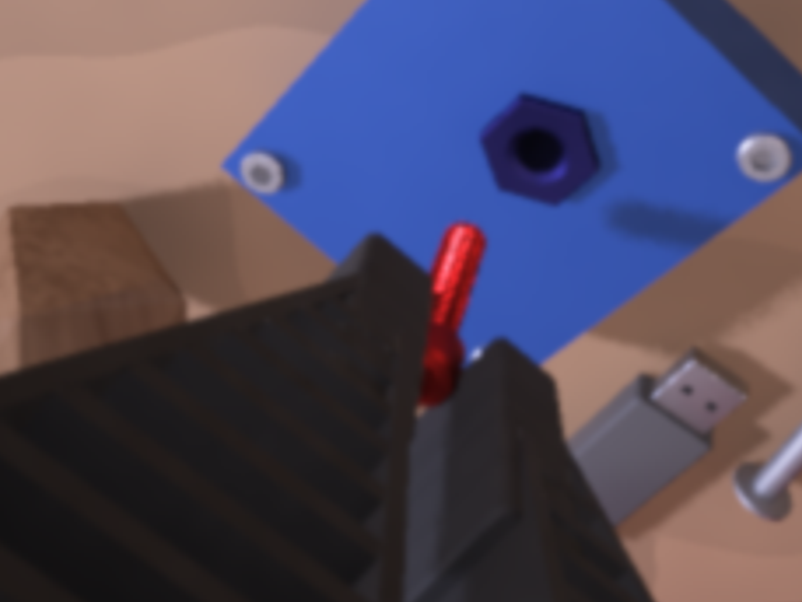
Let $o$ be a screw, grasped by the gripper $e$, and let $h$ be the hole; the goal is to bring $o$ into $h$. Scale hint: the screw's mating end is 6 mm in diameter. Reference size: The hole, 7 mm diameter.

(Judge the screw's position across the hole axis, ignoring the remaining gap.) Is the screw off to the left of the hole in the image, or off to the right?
It's off to the left.
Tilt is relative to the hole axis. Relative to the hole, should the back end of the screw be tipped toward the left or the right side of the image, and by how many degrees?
Toward the left side, 3 degrees
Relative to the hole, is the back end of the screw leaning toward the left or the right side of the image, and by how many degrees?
Toward the right side, 3 degrees
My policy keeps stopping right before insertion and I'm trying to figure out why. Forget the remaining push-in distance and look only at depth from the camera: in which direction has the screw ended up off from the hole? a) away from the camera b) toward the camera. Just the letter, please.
a
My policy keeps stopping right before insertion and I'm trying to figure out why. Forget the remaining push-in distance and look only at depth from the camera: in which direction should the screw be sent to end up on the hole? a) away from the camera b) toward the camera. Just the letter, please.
b
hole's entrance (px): (537, 155)
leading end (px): (465, 239)
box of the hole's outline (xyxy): [513, 133, 562, 177]
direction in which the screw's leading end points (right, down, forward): [0.16, -0.48, 0.86]
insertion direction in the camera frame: [0.21, -0.48, 0.85]
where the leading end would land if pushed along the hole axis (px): (485, 196)
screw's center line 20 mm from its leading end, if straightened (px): (423, 331)
